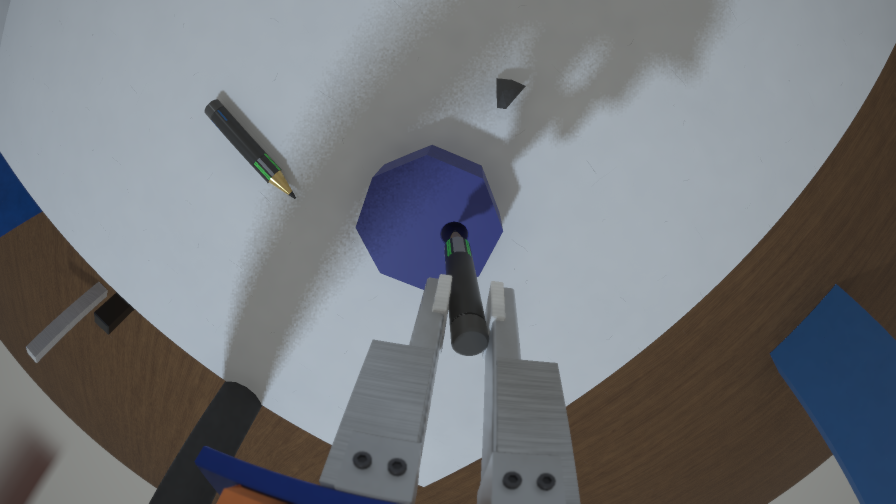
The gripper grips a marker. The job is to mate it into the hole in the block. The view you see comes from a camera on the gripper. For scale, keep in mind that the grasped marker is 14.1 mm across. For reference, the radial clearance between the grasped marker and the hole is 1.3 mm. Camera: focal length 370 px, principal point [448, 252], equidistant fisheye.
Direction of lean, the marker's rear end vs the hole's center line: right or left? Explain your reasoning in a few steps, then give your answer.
Leading end at [454, 231]
50 mm back along its center line: [461, 274]
If it were straight, that would be at [450, 274]
The difference has a component of 10.2 px right
At about 2.12 px/mm, that's 10.2 / 2.12 = 4.8 mm
Its rear end leans asin(4.8 / 50) = 6° that way, so its leading end points left
Final answer: Right
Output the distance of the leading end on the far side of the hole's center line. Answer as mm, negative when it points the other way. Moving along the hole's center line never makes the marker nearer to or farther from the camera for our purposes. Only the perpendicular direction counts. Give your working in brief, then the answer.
Leading end at [454, 231], hole at [454, 234]
Gap along the axis ≈ 6.3 mm
Pushed straight in, it lands at [455, 226]
Its miss has a component of 7.8 px closer to the camera
Scale that way ≈ 1.5 px/mm
Offset = 7.8 / 1.5 = 5.2 mm
Final answer: -5.2
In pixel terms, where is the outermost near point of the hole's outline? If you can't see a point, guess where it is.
[455, 222]
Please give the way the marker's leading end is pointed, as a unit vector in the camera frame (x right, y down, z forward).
[-0.04, -0.46, 0.88]
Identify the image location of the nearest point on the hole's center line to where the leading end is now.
[454, 238]
